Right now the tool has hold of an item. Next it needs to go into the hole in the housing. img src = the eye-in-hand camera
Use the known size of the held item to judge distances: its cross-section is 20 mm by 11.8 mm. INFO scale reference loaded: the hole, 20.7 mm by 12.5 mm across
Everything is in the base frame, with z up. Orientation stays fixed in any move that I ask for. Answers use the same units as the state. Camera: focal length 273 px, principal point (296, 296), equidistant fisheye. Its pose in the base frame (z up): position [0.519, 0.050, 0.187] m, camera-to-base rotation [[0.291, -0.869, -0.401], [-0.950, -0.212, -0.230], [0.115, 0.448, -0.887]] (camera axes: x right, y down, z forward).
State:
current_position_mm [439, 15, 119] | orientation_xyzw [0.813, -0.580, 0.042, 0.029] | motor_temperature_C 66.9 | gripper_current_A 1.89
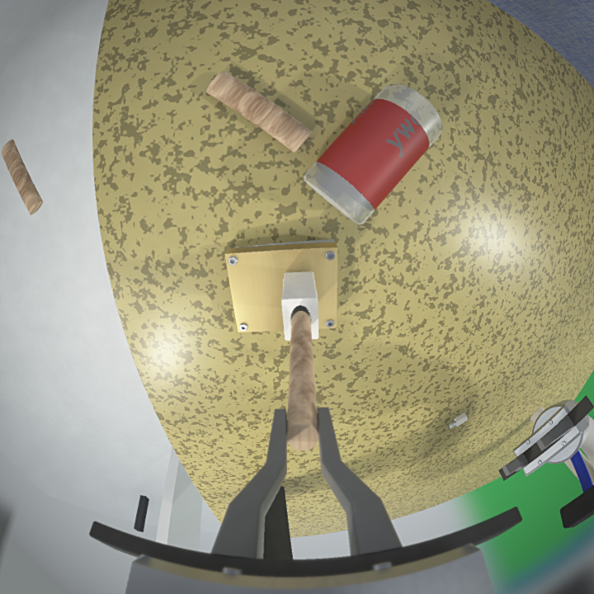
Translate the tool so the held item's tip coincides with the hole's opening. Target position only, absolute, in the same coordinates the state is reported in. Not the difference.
[439, 14, 113]
